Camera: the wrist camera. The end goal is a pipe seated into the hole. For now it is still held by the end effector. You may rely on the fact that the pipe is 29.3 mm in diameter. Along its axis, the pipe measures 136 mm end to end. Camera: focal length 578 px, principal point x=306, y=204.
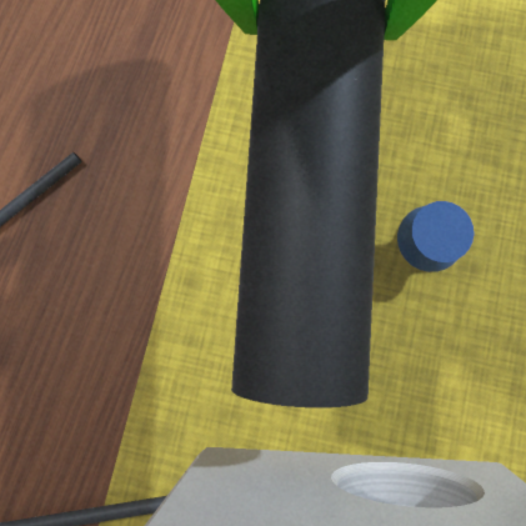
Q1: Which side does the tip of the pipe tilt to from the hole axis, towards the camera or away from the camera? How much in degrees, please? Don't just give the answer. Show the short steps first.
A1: Tip at x=299, y=392
50 mm back along its center line: x=313, y=163
If it were straight, that would be at x=311, y=165
The difference has a component of 3.0 px towards the camera
At about 1.14 px/mm, that's 3.0 / 1.14 = 2.6 mm
Its tail end leans asin(2.6 / 50) = 3° that way, so its tip points away from the camera
=> Away, 3 deg
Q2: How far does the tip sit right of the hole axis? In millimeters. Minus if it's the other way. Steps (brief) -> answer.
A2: Tip at x=299, y=392, hole at x=406, y=482
Gap along the axis ≈ 17.9 mm
Pushed straight in, it lands at x=295, y=481
Its miss has a component of 110.9 px left
Scale that way ≈ 4.74 px/mm
Offset = 110.9 / 4.74 = 23.4 mm
=> -23.4
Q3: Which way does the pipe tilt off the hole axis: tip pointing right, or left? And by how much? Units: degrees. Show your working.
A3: Tip at x=299, y=392
50 mm back along its center line: x=313, y=163
If it were straight, that would be at x=311, y=165
The difference has a component of 3.0 px right
At about 4.38 px/mm, that's 3.0 / 4.38 = 0.7 mm
Its tail end leans asin(0.7 / 50) = 1° that way, so its tip points left
=> Left, 1 deg
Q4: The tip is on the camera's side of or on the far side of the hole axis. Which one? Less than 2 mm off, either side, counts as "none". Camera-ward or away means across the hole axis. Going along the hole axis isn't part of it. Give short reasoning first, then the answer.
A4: Tip at x=299, y=392, hole at x=406, y=482
Gap along the axis ≈ 17.9 mm
Pushed straight in, it lands at x=295, y=481
Its miss has a component of 7.6 px towards the camera
Scale that way ≈ 1.36 px/mm
Offset = 7.6 / 1.36 = 5.6 mm
=> Camera's side
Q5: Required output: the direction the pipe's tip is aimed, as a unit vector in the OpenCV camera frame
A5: [-0.06, 0.99, -0.12]
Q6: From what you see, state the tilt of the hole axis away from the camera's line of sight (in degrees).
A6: 75 deg
